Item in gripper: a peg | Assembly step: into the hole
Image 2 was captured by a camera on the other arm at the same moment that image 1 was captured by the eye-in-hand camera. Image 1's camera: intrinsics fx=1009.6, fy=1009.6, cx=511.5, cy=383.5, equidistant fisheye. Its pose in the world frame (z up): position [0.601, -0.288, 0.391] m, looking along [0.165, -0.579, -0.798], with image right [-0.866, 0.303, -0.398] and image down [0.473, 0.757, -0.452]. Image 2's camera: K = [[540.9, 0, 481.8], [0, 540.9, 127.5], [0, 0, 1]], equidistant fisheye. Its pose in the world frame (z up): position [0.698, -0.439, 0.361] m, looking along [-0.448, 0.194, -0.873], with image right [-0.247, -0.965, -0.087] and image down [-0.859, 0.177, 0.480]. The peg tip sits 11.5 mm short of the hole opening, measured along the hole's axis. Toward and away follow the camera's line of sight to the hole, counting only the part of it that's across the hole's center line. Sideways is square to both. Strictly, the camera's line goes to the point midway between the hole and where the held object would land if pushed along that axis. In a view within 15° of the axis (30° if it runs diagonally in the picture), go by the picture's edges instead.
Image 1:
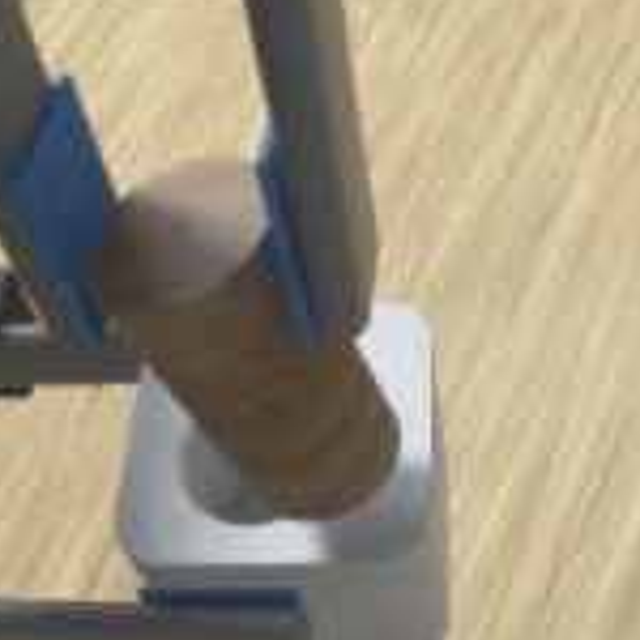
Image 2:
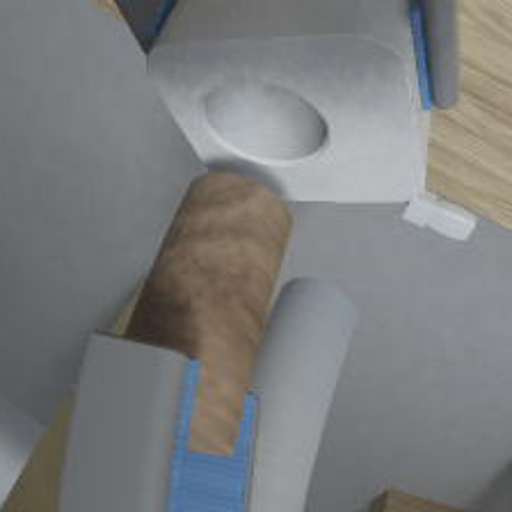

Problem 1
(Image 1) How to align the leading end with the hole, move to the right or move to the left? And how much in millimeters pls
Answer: 9.5 mm left

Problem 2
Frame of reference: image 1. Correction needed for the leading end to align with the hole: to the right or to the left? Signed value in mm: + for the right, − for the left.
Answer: -9.5

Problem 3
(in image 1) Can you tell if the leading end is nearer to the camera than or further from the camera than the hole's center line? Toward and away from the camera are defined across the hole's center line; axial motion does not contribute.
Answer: nearer

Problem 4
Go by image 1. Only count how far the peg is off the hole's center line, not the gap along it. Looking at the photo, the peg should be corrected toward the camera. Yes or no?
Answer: No

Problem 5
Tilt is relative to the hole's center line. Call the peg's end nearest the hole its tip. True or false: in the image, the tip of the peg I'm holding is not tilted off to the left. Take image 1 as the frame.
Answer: True
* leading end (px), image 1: [323, 450]
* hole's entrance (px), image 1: [257, 453]
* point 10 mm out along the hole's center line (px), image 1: [242, 417]
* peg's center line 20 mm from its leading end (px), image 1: [267, 369]
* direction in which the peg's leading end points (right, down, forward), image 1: [0.20, 0.56, 0.80]
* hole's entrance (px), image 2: [263, 127]
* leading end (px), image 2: [238, 212]
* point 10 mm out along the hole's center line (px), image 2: [250, 171]
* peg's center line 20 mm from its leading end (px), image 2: [207, 296]
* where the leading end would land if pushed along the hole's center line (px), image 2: [251, 165]
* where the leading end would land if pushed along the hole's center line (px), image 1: [336, 491]
